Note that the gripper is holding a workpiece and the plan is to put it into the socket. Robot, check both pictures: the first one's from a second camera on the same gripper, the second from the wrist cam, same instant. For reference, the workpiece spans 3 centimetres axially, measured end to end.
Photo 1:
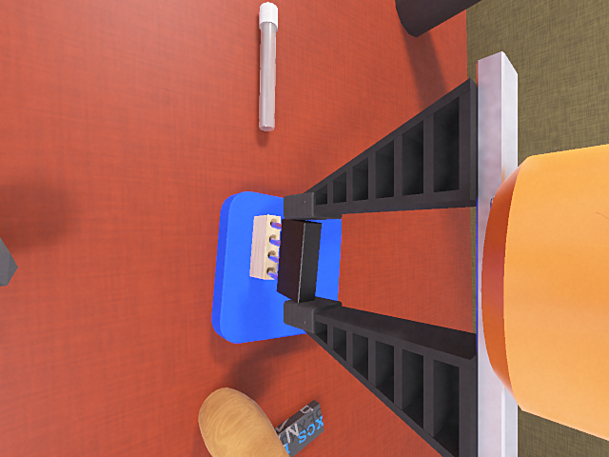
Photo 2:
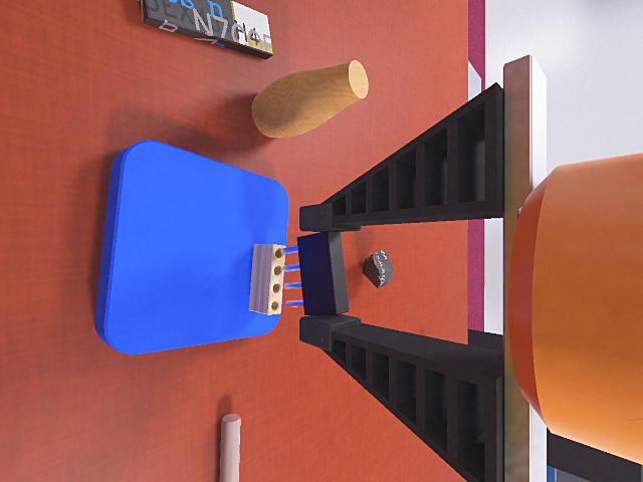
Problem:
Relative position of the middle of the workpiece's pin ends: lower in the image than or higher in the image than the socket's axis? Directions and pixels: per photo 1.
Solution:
Lower

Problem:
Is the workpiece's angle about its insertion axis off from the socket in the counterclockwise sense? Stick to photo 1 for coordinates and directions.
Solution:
Yes.

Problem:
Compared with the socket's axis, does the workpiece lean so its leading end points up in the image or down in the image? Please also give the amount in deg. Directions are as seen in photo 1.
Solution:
8 deg up

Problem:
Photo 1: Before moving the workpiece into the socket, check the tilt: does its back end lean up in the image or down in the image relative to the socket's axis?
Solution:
Down

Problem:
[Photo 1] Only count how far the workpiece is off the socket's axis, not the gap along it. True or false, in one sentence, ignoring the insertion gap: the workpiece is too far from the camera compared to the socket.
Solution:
False, it is not too far from the camera.
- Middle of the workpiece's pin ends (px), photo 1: (272, 249)
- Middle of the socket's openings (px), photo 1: (272, 247)
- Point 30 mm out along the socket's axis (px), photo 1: (310, 249)
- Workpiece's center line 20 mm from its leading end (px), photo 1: (295, 257)
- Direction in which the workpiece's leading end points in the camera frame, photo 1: [-0.59, -0.14, 0.79]
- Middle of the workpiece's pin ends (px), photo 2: (285, 277)
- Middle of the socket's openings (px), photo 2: (277, 279)
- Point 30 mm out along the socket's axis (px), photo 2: (327, 285)
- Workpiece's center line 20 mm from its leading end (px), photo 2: (318, 273)
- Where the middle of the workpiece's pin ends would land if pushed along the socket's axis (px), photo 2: (280, 277)
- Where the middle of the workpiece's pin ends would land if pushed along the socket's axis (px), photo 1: (268, 249)
